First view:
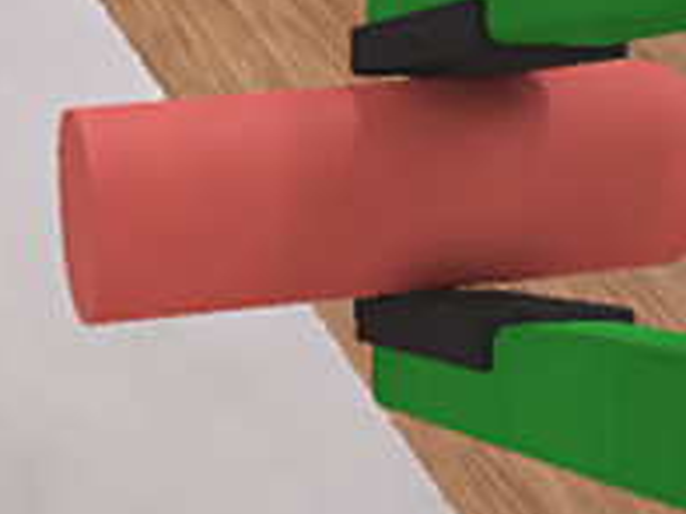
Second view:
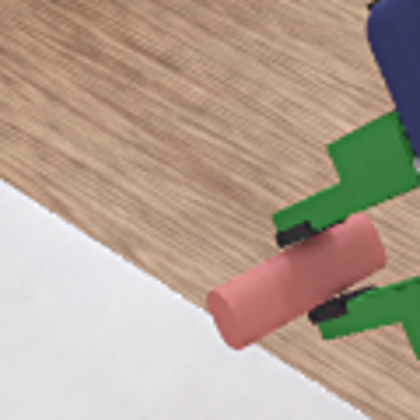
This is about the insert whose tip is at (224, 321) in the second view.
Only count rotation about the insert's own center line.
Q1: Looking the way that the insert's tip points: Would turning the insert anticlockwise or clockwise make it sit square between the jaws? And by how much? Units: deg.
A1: clockwise, 9°
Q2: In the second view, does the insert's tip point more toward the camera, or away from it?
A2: toward
